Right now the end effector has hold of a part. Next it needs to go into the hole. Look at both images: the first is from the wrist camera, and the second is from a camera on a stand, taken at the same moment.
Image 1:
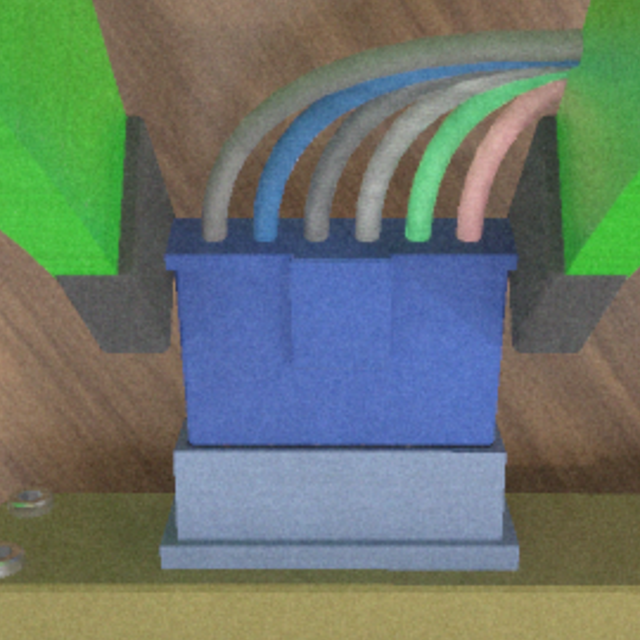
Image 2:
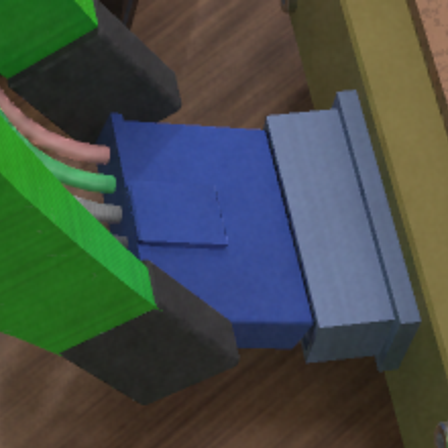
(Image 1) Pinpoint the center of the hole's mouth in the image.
[339, 433]
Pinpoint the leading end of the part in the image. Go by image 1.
[341, 425]
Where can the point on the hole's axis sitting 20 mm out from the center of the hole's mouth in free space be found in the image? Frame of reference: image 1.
[340, 287]
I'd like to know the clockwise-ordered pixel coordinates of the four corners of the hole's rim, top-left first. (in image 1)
[193, 420], [486, 420], [494, 448], [185, 447]
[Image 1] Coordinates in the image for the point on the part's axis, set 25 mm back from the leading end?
[341, 259]
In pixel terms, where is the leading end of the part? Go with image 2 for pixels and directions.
[278, 237]
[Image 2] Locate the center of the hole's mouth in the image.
[285, 237]
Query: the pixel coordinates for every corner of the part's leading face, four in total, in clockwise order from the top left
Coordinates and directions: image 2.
[265, 128], [315, 324], [292, 351], [245, 158]
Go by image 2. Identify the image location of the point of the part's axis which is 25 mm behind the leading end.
[140, 231]
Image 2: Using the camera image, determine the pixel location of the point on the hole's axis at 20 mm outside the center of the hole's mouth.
[168, 250]
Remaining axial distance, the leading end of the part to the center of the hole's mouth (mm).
1.2 mm
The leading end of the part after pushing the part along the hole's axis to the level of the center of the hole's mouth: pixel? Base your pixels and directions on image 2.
[285, 237]
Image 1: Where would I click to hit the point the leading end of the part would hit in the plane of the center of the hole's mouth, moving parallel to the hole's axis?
[341, 433]
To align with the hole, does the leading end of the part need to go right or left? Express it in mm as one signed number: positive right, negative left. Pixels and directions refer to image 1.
-0.2
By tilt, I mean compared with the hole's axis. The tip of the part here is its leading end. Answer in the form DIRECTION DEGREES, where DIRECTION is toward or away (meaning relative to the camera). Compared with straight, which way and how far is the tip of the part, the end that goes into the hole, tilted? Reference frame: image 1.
away 14.9
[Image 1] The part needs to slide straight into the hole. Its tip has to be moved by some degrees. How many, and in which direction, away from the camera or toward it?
14.9 degrees, toward the camera.
